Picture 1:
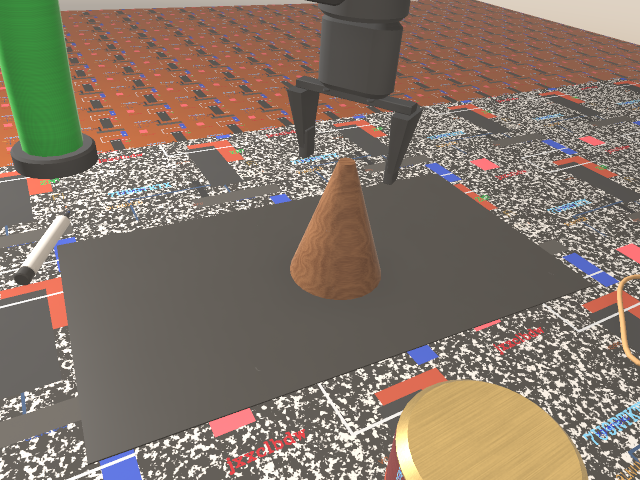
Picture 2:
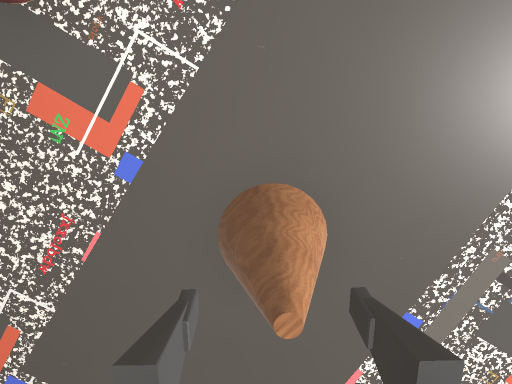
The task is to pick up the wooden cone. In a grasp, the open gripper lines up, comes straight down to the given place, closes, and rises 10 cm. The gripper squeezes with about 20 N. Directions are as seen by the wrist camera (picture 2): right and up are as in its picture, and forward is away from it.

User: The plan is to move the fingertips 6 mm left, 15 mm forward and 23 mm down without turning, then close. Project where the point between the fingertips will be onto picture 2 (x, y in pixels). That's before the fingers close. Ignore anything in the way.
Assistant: (260, 339)

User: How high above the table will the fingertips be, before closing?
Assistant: 102 mm

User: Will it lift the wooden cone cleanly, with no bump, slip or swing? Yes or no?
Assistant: No
